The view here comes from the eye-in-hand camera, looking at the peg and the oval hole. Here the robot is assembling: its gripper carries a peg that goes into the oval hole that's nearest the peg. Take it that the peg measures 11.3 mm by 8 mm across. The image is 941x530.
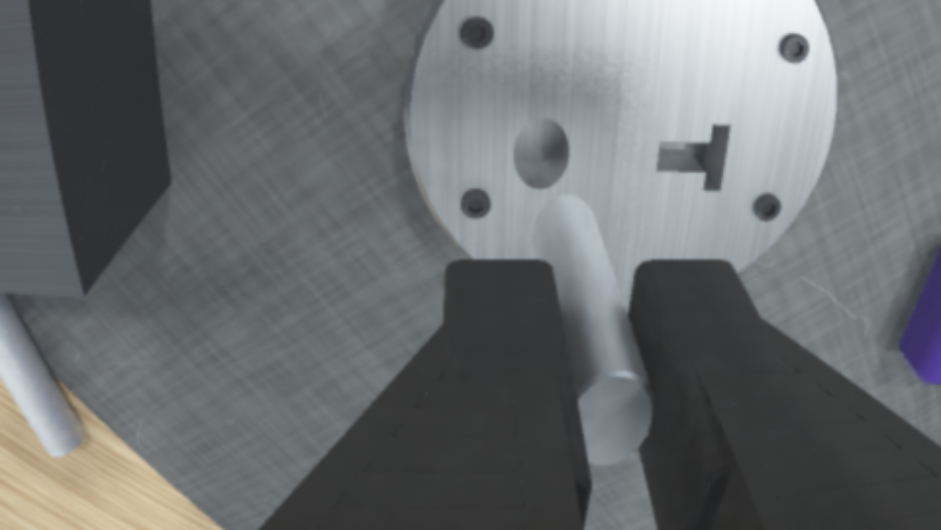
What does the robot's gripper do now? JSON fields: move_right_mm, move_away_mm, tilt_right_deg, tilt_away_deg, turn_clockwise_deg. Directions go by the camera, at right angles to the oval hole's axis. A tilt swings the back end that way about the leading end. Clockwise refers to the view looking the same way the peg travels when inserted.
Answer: {"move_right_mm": -0.1, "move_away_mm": -0.2, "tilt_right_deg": 0, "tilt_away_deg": 0, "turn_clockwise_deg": 0}

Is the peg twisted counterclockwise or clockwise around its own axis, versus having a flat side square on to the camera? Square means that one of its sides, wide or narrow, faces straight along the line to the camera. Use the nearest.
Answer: clockwise
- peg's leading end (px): (564, 234)
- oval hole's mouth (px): (541, 154)
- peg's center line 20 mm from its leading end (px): (587, 328)
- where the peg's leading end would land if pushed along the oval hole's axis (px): (542, 154)
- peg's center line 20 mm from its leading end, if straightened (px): (587, 326)
